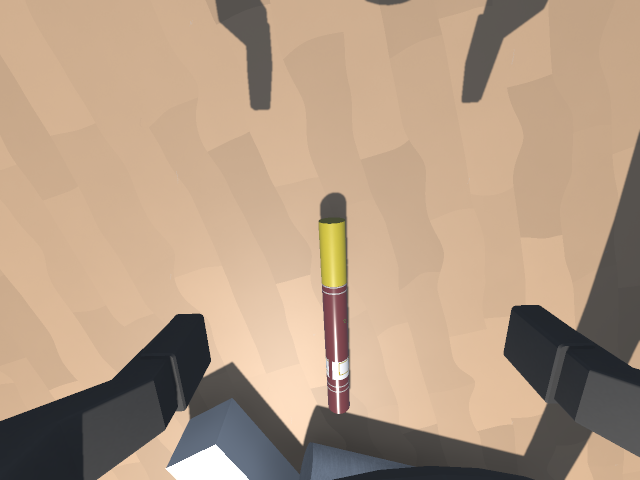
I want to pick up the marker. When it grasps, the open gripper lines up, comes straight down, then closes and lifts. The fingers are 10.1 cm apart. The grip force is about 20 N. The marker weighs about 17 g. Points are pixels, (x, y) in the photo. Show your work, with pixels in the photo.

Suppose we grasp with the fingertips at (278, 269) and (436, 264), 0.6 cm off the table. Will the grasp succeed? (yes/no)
Way in: clear.
The fingers overlap it by 1.0 cm from their tips.
Width at the pads: 1.7 cm
Once gripped, the pads press on it head-on.
Weight: about 17 g
Center of mass: (335, 321), 3.8 cm horizontally from the middle of where it's gripped
The pads can hold that.
Answer: yes
